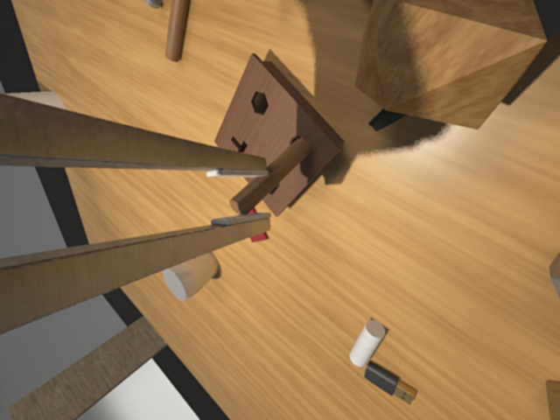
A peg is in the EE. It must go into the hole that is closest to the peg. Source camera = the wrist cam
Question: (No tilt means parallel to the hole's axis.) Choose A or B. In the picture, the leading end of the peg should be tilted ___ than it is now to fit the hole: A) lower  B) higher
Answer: A
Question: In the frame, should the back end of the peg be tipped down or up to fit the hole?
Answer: up
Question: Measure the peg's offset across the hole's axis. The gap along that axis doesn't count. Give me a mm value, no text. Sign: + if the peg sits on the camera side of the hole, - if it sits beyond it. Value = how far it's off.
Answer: 6.0
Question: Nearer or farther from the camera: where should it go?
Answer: farther
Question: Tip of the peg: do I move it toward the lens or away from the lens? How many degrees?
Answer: Away from the lens, 13°
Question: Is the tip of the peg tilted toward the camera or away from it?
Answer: toward
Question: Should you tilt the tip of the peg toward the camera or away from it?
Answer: away
